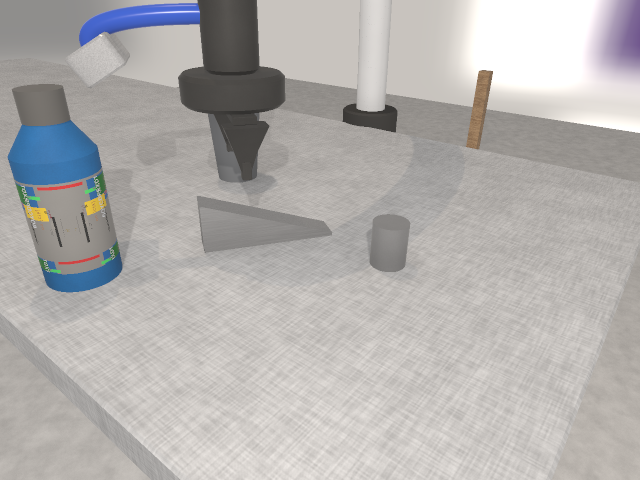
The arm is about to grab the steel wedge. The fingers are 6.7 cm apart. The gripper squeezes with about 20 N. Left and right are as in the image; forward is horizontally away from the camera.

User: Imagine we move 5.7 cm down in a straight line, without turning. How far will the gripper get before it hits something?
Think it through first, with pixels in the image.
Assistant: Path of the gripper's tip: (238, 163) to (242, 223)
Height above the table: 6.0 cm to 0.3 cm
After 3.1 cm, a finger hits the steel wedge at (244, 214).
Answer: About 3.1 cm
